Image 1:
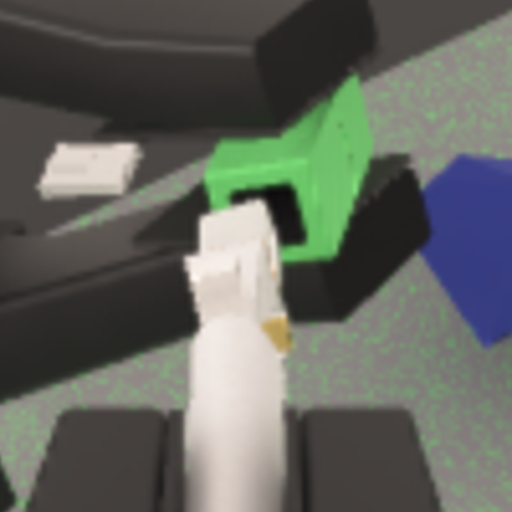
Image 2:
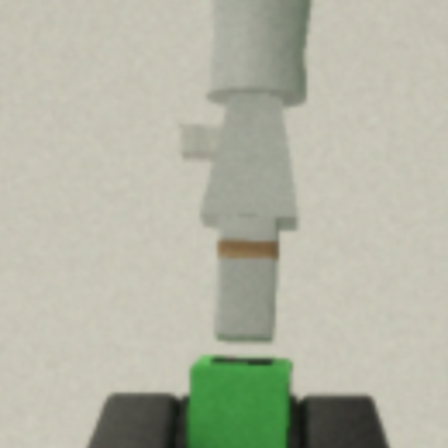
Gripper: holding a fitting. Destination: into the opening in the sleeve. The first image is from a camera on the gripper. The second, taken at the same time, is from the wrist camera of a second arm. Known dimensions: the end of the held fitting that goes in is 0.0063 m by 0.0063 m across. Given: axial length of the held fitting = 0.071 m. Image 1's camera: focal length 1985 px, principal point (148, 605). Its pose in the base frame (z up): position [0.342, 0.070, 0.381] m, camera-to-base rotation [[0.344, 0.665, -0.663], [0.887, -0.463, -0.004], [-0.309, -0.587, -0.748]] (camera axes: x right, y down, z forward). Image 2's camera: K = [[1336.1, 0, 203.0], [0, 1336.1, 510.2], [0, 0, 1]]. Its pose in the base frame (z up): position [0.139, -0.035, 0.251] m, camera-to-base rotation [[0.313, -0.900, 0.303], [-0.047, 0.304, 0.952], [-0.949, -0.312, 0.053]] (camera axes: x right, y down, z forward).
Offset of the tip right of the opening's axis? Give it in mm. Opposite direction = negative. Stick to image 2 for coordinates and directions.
0.1
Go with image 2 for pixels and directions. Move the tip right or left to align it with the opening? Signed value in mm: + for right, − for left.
-0.1
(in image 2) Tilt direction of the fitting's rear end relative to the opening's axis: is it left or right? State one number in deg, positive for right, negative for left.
1
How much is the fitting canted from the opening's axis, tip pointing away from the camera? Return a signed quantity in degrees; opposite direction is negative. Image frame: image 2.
-12
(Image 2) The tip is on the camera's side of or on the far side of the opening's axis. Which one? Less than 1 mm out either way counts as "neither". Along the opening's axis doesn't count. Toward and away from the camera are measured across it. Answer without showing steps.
camera's side
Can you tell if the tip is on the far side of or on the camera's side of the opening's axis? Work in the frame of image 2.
camera's side
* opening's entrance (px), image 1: (268, 217)
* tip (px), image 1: (240, 235)
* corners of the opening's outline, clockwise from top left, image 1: (226, 191), (293, 180), (310, 244), (243, 253)
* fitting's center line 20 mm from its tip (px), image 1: (238, 340)
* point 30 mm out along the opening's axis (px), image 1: (195, 389)
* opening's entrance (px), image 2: (242, 360)
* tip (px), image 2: (244, 339)
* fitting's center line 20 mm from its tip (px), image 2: (253, 149)
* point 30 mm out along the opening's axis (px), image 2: (251, 68)
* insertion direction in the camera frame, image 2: [-0.02, 0.98, 0.22]
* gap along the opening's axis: 2.5 mm
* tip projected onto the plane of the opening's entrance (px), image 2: (243, 363)
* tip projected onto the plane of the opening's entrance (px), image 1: (246, 223)
